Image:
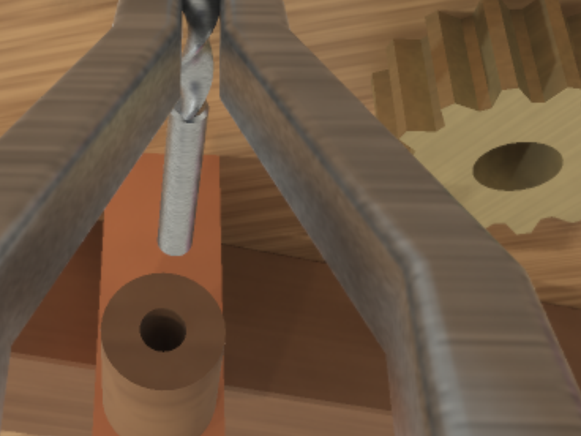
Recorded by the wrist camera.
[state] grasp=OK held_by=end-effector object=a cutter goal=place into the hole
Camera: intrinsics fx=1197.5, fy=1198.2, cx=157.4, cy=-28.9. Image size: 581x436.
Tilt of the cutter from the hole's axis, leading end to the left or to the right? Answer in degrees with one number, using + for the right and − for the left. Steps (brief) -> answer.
Leading end at (174, 242)
30 mm back along its center line: (190, 89)
If it were straight, that would be at (184, 100)
The difference has a component of 6.2 px to the right
At about 9.32 px/mm, that's 6.2 / 9.32 = 0.7 mm
Its rear end leans asin(0.7 / 30) = 1° that way, so its leading end points to the left
=> -1
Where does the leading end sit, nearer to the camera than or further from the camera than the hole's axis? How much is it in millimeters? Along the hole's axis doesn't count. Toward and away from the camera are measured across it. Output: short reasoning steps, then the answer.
Leading end at (174, 242), hole at (163, 329)
Gap along the axis ≈ 16.3 mm
Pushed straight in, it lands at (170, 303)
Its miss has a component of 26.2 px further from the camera
Scale that way ≈ 6.94 px/mm
Offset = 26.2 / 6.94 = 3.8 mm
=> Further, 3.8 mm
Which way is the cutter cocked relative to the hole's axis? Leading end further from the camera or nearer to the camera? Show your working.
Leading end at (174, 242)
30 mm back along its center line: (190, 89)
If it were straight, that would be at (184, 100)
The difference has a component of 11.9 px further from the camera
At about 7.52 px/mm, that's 11.9 / 7.52 = 1.6 mm
Its rear end leans asin(1.6 / 30) = 3° that way, so its leading end points nearer to the camera
=> Nearer
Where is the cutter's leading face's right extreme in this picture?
(188, 243)
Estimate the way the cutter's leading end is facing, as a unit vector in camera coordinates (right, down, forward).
[-0.05, 0.71, 0.70]
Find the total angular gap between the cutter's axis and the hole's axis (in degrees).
3°
